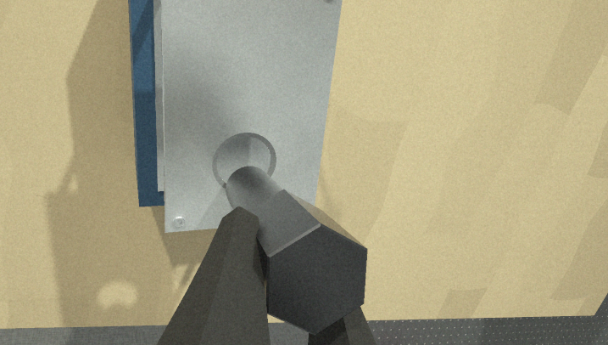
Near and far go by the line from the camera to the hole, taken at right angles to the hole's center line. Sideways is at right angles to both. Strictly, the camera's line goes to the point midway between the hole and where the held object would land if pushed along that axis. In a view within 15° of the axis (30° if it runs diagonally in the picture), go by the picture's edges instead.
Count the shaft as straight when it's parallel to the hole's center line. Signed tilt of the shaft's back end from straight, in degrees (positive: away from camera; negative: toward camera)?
-14°

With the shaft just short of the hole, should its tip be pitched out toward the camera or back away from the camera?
Out toward the camera

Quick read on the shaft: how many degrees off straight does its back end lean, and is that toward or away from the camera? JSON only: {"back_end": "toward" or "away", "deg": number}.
{"back_end": "toward", "deg": 14}

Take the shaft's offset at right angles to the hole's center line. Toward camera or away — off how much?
9.7 mm away from the camera.

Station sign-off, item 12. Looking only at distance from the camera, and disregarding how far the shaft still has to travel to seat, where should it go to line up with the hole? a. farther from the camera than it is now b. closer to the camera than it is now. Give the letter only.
b

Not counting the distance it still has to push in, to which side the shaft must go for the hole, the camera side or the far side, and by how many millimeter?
To the camera side, 9.7 mm.
